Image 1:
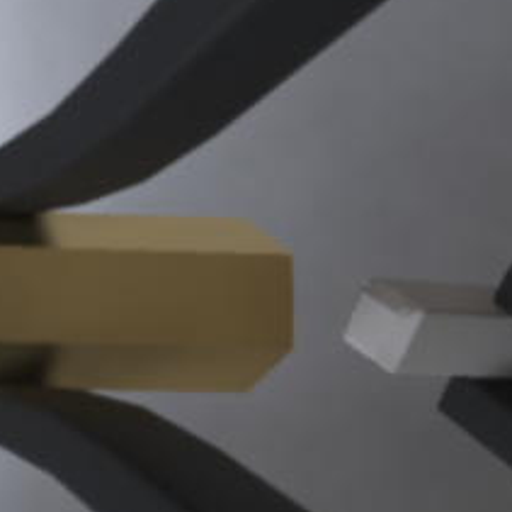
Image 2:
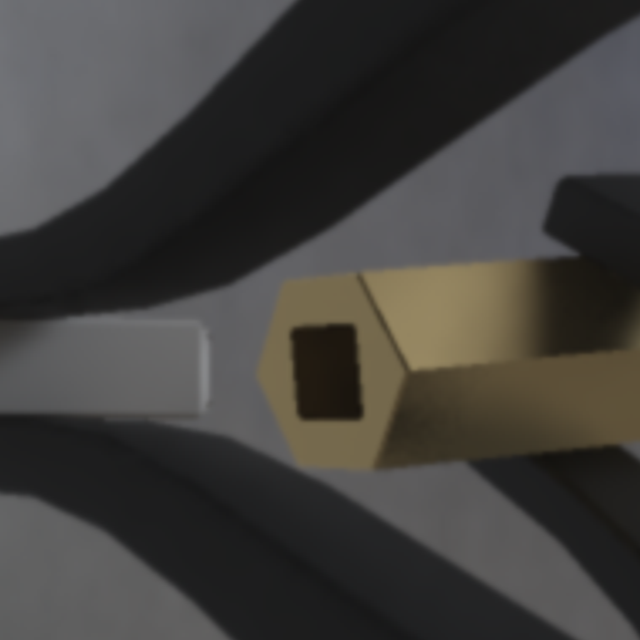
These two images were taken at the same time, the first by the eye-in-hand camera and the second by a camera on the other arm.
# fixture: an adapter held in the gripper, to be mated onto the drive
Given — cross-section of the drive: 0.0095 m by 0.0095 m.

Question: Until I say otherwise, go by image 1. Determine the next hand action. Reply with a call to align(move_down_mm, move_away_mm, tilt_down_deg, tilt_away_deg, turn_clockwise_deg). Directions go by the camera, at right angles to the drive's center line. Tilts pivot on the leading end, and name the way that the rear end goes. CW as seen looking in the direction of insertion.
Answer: align(1.5, -3.3, -2, -9, 0)
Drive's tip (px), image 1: (370, 323)
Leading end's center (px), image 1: (247, 305)
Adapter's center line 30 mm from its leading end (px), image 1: (23, 299)
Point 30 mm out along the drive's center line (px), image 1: (170, 312)
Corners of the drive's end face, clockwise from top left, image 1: (361, 283), (406, 311), (379, 365), (337, 335)
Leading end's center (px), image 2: (325, 372)
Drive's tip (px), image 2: (193, 370)
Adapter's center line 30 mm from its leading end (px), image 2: (568, 349)
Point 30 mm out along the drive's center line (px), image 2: (476, 374)
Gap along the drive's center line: 16 mm
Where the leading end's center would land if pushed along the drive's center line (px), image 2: (175, 370)
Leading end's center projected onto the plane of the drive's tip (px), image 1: (351, 311)
